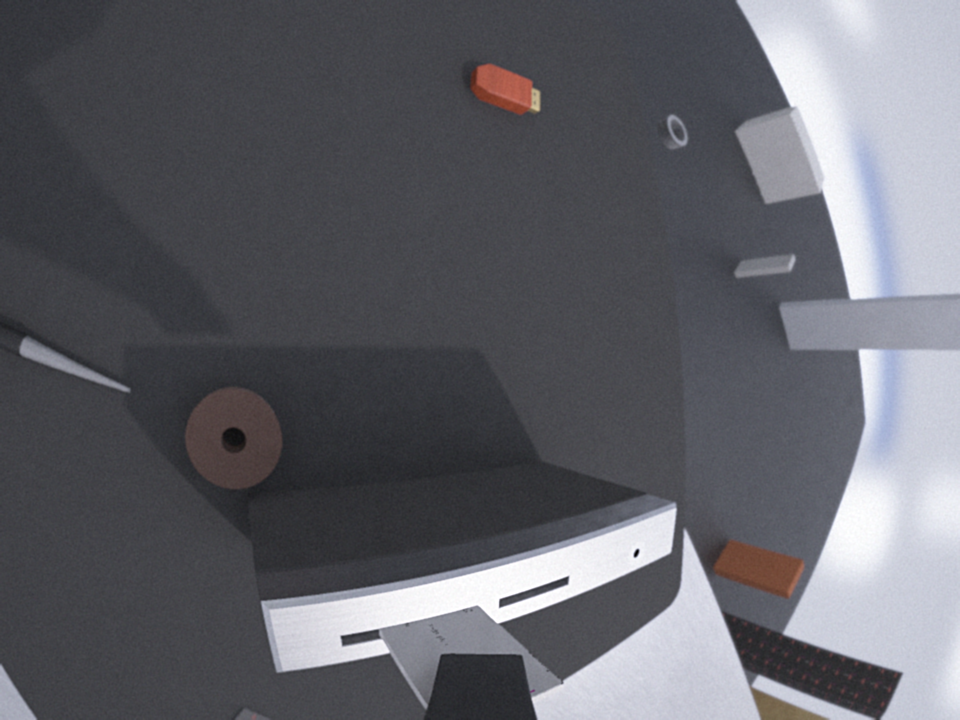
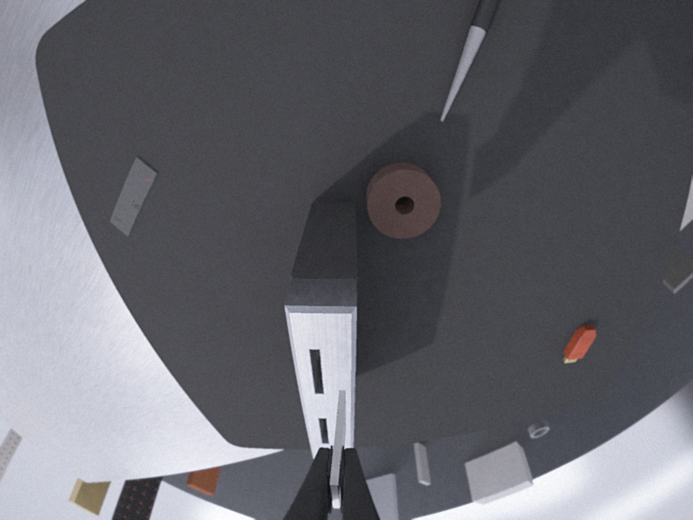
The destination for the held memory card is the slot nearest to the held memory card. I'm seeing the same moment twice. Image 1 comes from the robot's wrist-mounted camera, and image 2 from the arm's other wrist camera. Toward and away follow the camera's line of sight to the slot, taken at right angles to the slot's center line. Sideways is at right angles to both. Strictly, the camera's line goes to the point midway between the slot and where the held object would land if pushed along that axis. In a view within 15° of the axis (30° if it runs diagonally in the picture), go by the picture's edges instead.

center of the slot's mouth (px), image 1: (390, 631)
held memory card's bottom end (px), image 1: (430, 619)
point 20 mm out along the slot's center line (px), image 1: (423, 678)
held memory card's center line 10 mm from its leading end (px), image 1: (450, 644)
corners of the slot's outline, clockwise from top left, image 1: (340, 636), (437, 615), (437, 626), (342, 646)
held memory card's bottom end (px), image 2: (343, 409)
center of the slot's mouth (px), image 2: (317, 373)
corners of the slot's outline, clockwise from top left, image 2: (309, 349), (319, 349), (323, 394), (315, 393)
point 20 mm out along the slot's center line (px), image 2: (312, 422)
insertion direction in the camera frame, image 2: [0.01, -0.52, 0.86]
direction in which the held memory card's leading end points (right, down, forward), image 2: [0.06, -0.51, 0.86]
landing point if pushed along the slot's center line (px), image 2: (343, 384)
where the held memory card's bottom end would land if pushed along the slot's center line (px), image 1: (411, 597)

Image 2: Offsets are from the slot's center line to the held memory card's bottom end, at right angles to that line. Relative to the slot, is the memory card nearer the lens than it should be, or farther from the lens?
Farther

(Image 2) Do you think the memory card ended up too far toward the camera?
No

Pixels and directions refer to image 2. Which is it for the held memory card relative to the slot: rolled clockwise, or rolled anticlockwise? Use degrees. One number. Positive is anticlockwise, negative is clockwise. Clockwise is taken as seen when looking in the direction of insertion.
0.0
